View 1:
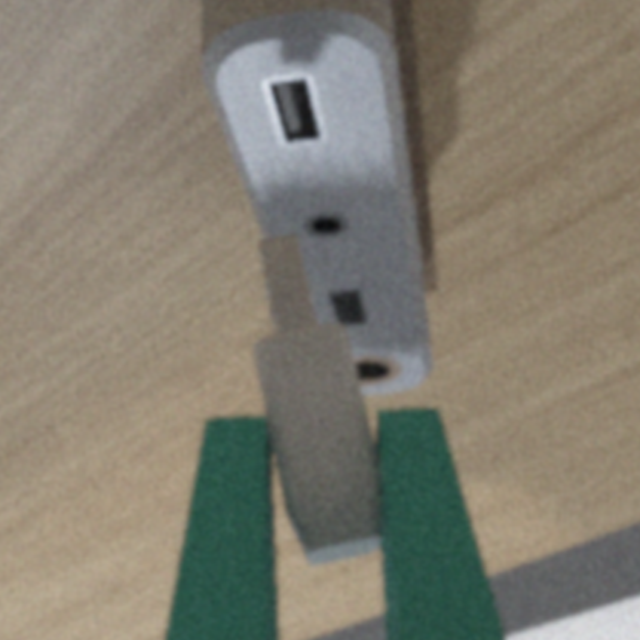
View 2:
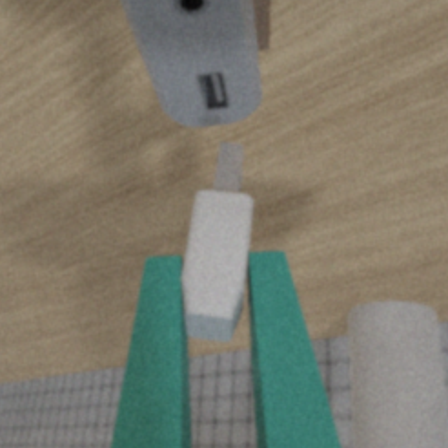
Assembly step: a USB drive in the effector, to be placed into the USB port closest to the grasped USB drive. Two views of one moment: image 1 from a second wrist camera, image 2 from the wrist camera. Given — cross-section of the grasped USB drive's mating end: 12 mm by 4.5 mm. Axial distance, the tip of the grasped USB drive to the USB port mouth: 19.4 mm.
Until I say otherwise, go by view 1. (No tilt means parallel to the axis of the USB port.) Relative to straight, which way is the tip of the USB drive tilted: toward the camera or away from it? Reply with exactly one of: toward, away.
toward
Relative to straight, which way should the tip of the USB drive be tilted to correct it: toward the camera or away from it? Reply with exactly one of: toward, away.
away
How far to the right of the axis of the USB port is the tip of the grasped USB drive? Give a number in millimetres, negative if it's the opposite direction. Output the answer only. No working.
-3
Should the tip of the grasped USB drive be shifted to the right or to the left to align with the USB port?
right
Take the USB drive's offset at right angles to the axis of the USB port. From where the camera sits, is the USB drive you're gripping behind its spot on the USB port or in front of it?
Behind
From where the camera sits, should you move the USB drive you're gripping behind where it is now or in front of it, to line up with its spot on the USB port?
In front
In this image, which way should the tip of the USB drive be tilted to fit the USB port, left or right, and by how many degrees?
Right, 10 degrees
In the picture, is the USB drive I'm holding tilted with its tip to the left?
Yes
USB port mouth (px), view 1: (295, 111)
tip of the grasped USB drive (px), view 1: (279, 257)
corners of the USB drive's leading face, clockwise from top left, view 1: (257, 239), (296, 231), (298, 274), (263, 281)
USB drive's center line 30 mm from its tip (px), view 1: (334, 506)
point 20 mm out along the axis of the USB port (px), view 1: (301, 248)
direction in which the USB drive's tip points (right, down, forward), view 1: [-0.20, -0.90, 0.39]
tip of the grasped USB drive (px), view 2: (231, 161)
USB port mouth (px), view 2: (213, 91)
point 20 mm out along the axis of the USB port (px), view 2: (218, 171)
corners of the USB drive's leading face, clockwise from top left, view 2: (220, 141), (243, 143), (242, 179), (220, 177)
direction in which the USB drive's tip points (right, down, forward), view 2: [0.14, -0.82, 0.56]
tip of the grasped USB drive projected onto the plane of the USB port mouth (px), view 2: (226, 83)
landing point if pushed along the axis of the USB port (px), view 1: (275, 127)
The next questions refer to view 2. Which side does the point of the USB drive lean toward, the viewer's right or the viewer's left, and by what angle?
The viewer's right, 9°
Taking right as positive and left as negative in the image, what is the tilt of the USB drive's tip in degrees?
9°
